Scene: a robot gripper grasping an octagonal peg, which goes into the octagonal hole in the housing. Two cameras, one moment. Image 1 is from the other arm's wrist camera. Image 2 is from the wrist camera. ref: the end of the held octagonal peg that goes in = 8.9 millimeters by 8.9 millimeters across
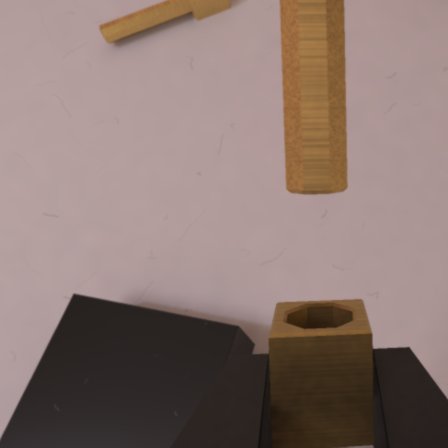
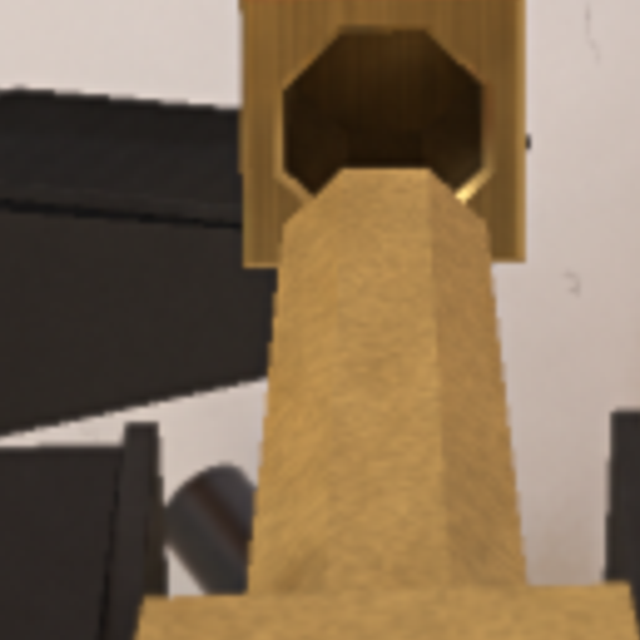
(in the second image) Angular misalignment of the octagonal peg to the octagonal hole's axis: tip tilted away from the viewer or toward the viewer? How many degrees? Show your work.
Tip at (385, 260)
30 mm back along its center line: (387, 569)
If it were straight, that would be at (387, 569)
The difference has a component of 0.0 px away from the viewer
At about 28.07 px/mm, that's 0.0 / 28.07 = 0.0 mm
Its rear end leans asin(0.0 / 30) = 0° that way
Final answer: 0°
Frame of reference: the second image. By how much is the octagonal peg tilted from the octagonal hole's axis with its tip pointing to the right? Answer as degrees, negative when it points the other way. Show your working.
Tip at (385, 260)
30 mm back along its center line: (387, 569)
If it were straight, that would be at (387, 569)
The difference has a component of 0.0 px to the left
At about 29.91 px/mm, that's 0.0 / 29.91 = 0.0 mm
Its rear end leans asin(0.0 / 30) = 0° that way
Final answer: 0
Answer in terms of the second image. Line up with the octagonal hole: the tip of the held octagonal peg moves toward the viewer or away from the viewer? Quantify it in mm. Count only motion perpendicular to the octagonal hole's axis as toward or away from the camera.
0.0 mm
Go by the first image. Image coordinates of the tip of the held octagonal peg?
(317, 191)
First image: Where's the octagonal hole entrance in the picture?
(320, 314)
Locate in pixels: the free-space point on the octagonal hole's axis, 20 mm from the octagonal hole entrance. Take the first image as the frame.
(316, 185)
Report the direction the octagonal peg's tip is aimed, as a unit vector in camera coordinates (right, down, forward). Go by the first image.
[0.02, 0.99, 0.13]
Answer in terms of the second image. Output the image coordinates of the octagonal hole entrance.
(384, 131)
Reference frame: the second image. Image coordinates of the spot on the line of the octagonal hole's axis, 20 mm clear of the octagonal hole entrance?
(385, 268)
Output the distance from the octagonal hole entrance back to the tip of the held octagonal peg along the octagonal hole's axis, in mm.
19.1
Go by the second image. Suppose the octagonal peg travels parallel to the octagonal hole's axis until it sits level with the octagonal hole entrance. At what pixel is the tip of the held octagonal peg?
(384, 131)
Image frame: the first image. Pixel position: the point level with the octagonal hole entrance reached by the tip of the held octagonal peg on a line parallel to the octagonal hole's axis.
(320, 314)
